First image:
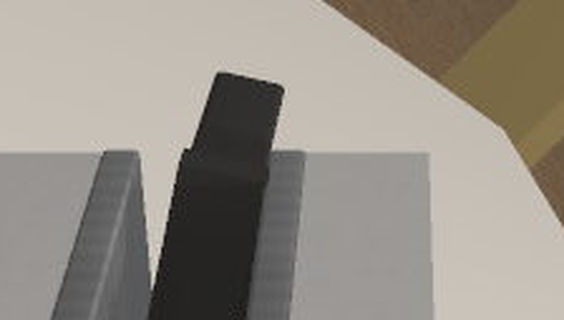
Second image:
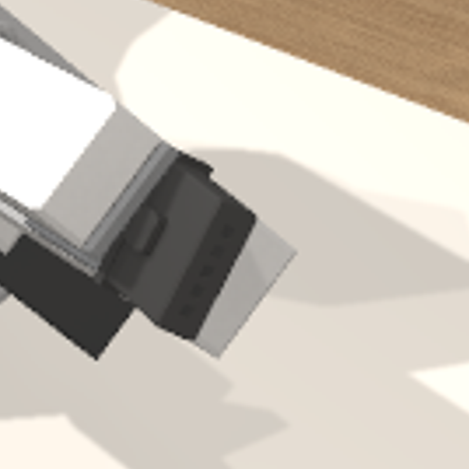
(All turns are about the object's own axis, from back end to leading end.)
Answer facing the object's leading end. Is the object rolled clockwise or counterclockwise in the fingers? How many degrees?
Counterclockwise, 13.2°

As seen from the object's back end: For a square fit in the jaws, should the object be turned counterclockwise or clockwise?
Counterclockwise

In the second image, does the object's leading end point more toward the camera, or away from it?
Toward
